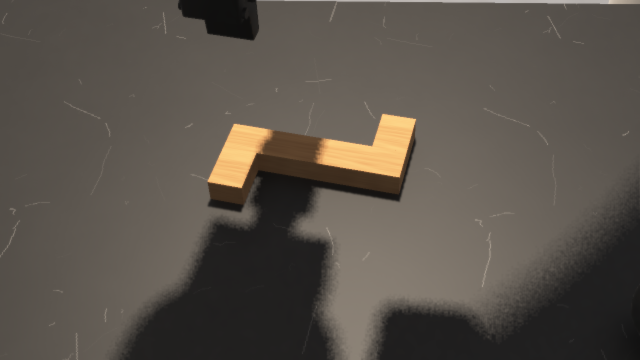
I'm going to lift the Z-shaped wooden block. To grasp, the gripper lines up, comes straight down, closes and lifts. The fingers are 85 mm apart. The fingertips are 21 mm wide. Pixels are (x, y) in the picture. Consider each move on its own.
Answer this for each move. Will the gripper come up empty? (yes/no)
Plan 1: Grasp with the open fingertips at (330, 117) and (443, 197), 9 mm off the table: no
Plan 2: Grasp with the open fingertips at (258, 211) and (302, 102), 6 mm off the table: no
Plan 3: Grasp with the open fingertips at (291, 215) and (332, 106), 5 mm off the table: no
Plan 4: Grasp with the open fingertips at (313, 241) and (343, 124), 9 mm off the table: no
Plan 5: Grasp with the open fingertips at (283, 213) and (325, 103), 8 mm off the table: no
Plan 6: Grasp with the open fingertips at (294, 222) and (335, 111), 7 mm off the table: no
